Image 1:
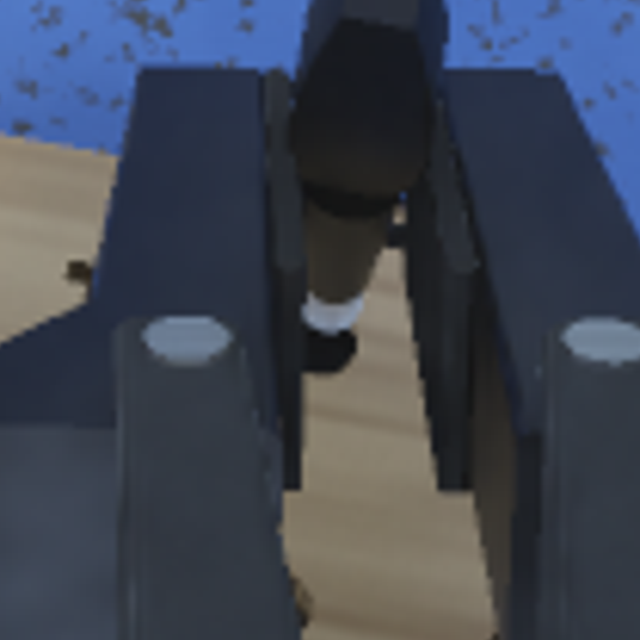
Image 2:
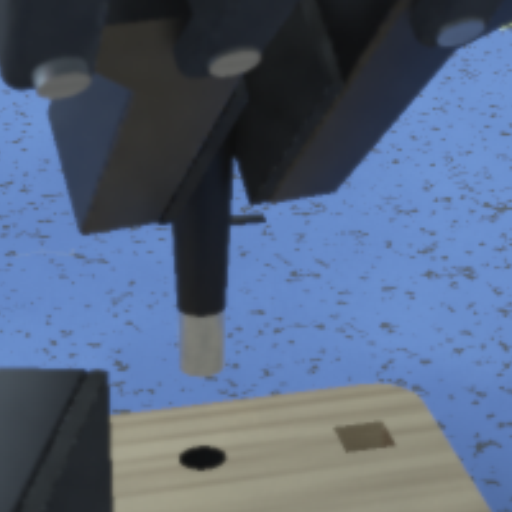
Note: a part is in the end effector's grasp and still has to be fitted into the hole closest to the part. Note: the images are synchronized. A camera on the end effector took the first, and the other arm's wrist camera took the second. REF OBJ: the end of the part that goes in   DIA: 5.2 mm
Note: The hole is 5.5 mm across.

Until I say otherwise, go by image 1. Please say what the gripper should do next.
It's lined up and straight, so slide it straight in.
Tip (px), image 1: (330, 299)
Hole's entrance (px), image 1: (323, 342)
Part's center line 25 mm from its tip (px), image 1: (348, 191)
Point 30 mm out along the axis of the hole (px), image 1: (342, 222)
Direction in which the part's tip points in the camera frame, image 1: [-0.01, 0.52, 0.86]
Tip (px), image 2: (201, 366)
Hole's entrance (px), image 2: (202, 457)
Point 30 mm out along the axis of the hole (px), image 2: (200, 216)
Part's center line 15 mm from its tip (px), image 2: (201, 244)
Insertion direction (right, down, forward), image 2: [-0.04, 0.95, 0.32]
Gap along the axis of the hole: 12 mm
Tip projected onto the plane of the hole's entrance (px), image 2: (202, 457)
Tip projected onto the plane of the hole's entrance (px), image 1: (323, 342)

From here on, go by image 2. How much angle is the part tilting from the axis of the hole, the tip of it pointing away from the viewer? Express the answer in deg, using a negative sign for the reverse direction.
0
